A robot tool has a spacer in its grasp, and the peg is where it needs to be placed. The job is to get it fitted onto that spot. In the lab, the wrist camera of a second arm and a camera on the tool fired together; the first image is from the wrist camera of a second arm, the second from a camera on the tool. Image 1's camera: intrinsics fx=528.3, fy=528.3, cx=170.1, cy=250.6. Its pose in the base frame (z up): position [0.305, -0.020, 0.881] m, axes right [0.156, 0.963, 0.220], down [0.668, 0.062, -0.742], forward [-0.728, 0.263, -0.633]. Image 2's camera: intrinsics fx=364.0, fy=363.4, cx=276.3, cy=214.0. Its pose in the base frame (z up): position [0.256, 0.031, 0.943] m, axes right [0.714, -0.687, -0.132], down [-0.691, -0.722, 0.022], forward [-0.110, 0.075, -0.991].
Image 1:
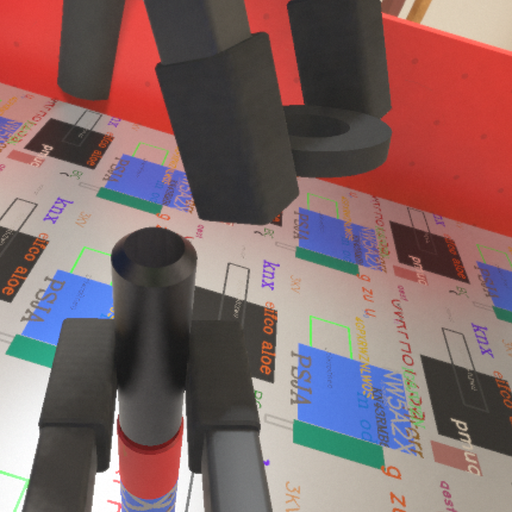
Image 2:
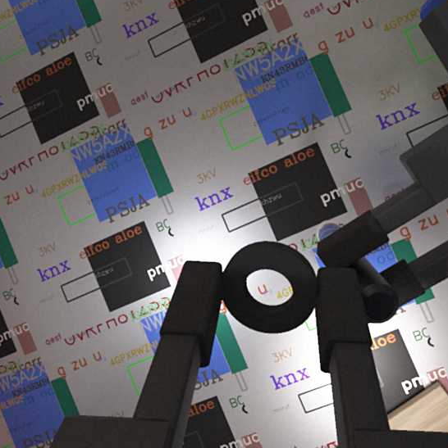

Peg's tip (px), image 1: [154, 246]
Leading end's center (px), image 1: [305, 149]
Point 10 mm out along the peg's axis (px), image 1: [155, 192]
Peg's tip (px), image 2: [379, 306]
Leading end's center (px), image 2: [270, 284]
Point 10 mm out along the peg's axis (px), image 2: [389, 321]
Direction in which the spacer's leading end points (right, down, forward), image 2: [0.15, -0.32, 0.94]
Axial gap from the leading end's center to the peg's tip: 4.5 mm
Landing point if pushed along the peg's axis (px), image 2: [270, 279]
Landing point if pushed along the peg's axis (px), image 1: [300, 171]
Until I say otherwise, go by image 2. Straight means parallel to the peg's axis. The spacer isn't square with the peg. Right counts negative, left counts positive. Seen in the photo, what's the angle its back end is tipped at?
11°
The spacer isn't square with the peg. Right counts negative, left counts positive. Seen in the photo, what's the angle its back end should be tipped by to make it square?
-11°
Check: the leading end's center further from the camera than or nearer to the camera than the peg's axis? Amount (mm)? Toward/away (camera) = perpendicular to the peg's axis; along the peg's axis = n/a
Nearer, 19.1 mm
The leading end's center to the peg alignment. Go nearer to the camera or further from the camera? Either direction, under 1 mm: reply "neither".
Further
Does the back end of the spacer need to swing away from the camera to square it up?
No
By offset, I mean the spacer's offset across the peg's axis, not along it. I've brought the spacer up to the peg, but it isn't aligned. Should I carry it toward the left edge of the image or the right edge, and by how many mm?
The right edge, 28.0 mm
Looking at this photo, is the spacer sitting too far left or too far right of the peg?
It's sitting too far left.
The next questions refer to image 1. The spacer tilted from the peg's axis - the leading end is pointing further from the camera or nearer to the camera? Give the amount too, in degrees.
Nearer, 12 deg
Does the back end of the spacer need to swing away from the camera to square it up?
No
